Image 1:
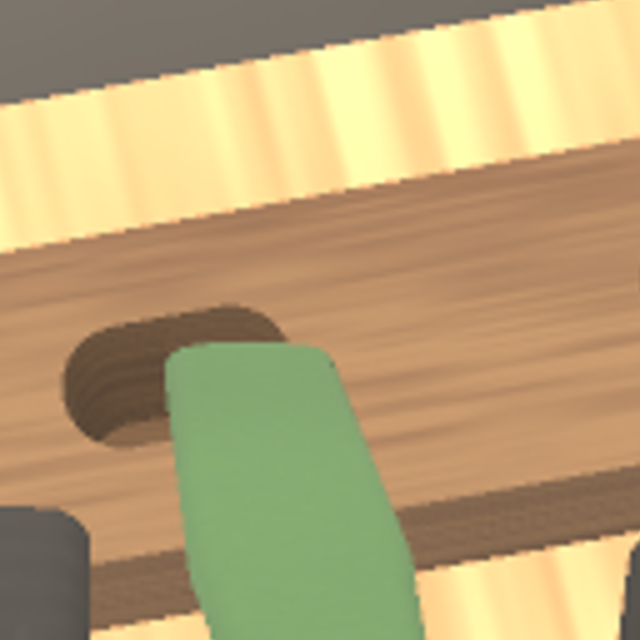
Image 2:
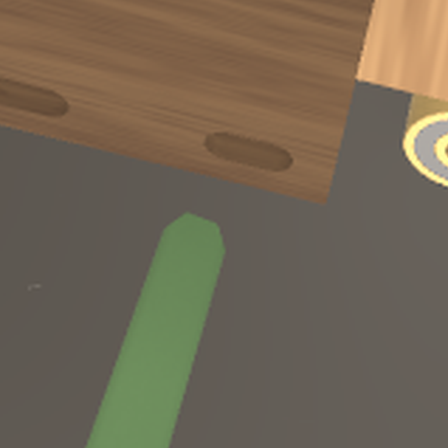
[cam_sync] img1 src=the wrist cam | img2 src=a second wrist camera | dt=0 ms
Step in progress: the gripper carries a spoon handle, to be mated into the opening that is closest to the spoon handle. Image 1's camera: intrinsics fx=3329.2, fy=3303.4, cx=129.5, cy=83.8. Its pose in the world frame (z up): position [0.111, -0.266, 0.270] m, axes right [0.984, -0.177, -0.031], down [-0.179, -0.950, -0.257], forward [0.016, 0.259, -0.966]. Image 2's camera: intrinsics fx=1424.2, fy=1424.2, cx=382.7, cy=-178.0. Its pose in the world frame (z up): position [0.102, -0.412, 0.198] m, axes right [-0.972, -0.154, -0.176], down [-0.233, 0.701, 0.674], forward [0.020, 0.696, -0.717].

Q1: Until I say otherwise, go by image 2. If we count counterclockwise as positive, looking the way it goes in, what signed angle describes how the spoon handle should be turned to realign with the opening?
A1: 10°
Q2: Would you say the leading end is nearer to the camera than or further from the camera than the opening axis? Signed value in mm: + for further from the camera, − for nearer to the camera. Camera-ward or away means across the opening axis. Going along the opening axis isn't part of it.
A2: -1.8
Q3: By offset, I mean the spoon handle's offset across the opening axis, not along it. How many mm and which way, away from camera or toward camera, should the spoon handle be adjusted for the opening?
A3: 1.8 mm away from the camera.
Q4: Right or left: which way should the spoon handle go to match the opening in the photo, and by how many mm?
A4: Right, 3.6 mm
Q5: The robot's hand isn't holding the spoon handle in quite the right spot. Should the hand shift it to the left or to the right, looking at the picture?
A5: It should shift it to the right.
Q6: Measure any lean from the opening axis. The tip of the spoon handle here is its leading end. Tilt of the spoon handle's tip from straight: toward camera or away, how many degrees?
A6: Away, 21°
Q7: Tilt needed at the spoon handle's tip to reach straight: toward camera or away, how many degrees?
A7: Toward, 21°
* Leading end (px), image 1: (246, 358)
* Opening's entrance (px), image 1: (177, 376)
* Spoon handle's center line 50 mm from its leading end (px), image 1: (311, 607)
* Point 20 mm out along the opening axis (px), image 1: (170, 308)
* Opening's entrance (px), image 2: (248, 152)
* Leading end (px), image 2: (200, 222)
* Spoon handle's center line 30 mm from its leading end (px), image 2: (146, 389)
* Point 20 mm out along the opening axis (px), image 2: (211, 278)
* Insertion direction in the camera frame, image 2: [0.18, -0.67, 0.72]
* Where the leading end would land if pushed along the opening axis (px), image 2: (226, 138)
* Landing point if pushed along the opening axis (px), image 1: (245, 401)
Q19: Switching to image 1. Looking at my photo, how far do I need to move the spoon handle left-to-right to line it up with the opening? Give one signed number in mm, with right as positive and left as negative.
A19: -3.8 mm
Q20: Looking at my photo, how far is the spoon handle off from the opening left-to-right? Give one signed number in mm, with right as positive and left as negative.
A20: +3.8 mm
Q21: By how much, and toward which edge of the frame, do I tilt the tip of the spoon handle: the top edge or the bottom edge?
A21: 21° toward the bottom edge
